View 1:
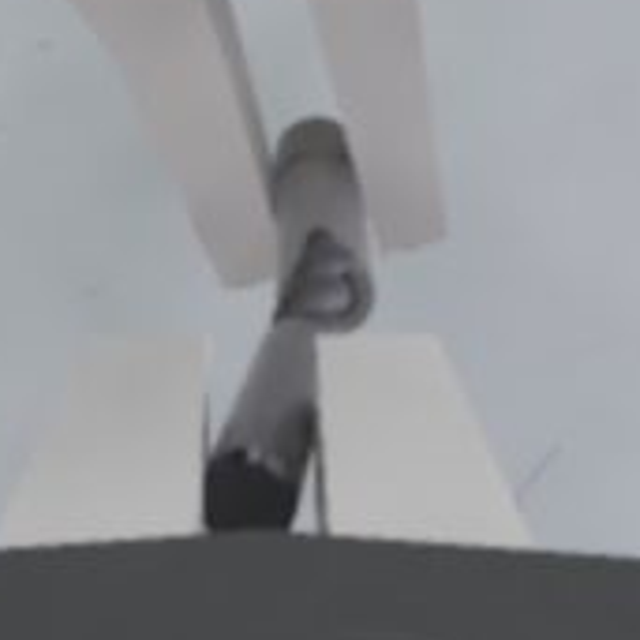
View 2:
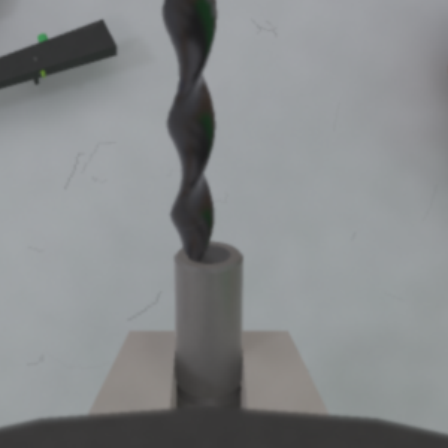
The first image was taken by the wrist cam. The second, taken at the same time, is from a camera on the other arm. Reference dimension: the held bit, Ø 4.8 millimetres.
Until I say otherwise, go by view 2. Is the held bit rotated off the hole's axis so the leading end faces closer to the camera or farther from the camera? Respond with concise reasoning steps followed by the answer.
If it were straight, the held bit would be seen about 65° from end-on
It's seen about 44° from end-on
Its tail end leans 65 - 44 = 21° closer to the camera, so its leading end points farther from the camera
=> Farther
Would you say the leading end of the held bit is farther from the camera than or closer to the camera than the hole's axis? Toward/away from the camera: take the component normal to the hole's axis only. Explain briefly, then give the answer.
View 2: leading end at (192, 247), hole at (208, 254)
View 1: leading end at (330, 252), hole at (326, 297)
Let g be the gap along the axis, d the offset away from view 2's camera, and s the offset to the right in view 2
s ≈ -1.9 mm
In view 2 it looks 0.8 mm out along the axis: 0.9 g + 0.43 d = 0.8
In view 1 it looks -3.4 mm out along the axis: 0.53 g + 0.83 d + 0.17 s = -3.4
Solving: g = 3.8 mm, d = -6.2 mm
=> Closer
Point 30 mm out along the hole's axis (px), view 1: (340, 537)
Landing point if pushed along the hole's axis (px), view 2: (192, 278)
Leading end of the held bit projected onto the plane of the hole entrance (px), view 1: (329, 228)
